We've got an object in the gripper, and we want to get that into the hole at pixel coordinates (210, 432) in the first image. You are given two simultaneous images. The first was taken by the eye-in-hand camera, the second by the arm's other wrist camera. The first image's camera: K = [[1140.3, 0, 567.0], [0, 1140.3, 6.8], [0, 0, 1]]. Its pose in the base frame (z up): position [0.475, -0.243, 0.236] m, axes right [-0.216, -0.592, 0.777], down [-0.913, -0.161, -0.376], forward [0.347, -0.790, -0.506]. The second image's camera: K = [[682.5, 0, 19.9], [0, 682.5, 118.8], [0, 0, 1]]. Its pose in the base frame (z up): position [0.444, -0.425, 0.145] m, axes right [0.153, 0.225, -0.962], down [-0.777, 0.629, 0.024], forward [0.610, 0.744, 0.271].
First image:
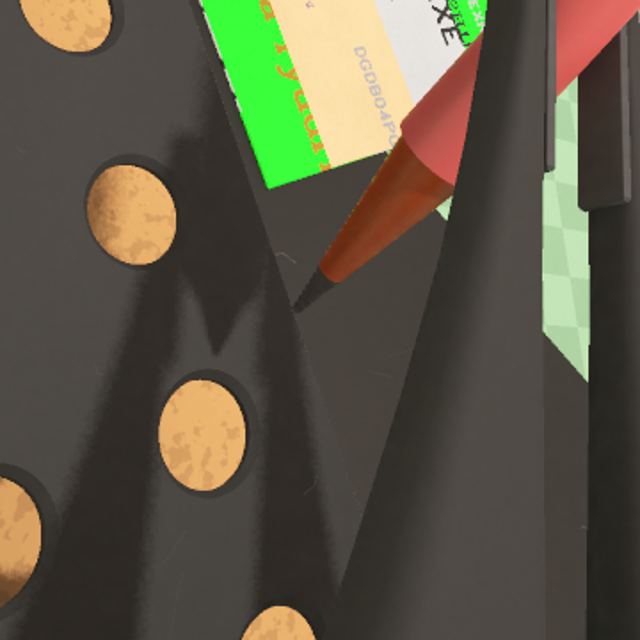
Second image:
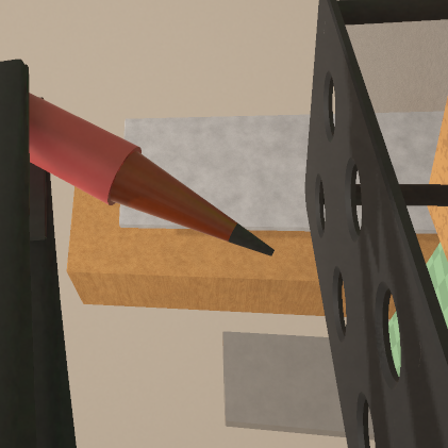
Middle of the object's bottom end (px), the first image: (296, 309)
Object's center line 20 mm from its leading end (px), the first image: (411, 183)
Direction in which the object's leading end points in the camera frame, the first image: [-0.66, 0.73, 0.18]
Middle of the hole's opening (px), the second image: (386, 334)
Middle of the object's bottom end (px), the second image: (273, 253)
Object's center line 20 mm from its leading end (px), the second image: (150, 189)
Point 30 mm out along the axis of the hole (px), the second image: (157, 321)
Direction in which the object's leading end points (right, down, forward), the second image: [0.81, 0.42, -0.42]
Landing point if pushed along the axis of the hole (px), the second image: (377, 256)
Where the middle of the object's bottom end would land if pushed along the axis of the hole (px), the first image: (219, 338)
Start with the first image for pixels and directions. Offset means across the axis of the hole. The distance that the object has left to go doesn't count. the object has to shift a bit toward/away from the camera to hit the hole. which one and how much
toward, 4.3 mm
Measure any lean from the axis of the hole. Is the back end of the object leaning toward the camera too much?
No
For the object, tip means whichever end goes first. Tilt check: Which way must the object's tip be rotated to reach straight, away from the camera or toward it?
The tip must be rotated 13.1° away from the camera.
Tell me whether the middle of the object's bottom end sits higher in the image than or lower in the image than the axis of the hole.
Higher
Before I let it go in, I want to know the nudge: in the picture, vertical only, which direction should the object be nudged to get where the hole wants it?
Down
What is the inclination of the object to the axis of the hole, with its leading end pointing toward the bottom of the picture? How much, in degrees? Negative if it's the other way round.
+25.4
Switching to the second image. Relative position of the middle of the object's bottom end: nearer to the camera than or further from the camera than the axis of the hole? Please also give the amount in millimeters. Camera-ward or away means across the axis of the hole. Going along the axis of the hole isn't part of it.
2.1 mm further
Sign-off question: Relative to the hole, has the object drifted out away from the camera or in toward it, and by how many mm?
Out away from the camera, 2.1 mm
